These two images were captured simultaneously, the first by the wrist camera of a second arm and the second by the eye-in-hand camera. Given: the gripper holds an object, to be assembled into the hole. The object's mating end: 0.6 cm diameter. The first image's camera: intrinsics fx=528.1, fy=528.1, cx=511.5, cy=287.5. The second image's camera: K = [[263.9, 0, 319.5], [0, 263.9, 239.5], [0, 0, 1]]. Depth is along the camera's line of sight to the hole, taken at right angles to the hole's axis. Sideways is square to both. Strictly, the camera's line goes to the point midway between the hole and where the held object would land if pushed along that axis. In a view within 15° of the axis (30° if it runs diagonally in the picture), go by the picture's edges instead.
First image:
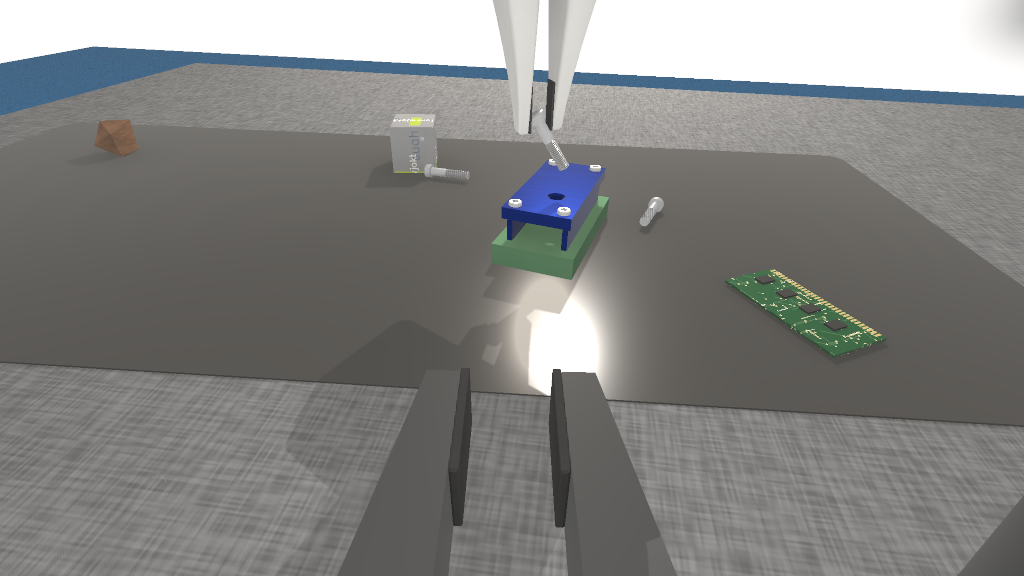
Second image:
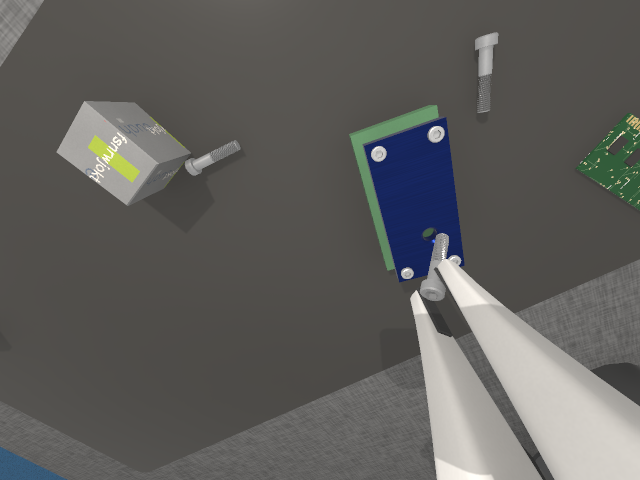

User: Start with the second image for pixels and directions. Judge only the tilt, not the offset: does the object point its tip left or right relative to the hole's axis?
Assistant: Right
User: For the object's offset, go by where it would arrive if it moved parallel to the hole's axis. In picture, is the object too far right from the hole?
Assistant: Yes
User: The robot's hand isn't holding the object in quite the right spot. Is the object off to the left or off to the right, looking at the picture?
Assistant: It's off to the right.
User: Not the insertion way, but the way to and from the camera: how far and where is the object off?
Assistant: 4.7 mm too close to the camera
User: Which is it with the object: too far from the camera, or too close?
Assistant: Too close to the camera, 4.7 mm.
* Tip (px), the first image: (564, 167)
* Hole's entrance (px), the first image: (556, 196)
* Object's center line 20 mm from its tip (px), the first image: (546, 135)
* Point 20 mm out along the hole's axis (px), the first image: (559, 160)
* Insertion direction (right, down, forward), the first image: [-0.03, 0.84, 0.54]
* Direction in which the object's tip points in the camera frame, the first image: [0.51, 0.70, 0.50]
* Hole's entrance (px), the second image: (430, 235)
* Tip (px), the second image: (442, 237)
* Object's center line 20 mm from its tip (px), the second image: (436, 270)
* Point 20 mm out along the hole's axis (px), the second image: (445, 254)
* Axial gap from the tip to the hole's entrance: 14.5 mm
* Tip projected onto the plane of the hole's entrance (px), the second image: (431, 225)
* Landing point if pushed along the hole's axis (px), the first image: (562, 193)
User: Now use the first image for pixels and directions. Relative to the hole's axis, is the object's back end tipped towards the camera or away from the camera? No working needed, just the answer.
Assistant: Towards
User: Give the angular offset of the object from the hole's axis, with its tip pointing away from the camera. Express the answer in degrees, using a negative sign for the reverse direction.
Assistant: +6.8
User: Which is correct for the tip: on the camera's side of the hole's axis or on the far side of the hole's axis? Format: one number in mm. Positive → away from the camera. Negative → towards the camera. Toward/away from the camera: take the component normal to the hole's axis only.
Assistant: +5.2
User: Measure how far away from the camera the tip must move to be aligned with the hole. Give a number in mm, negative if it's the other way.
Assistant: -5.2
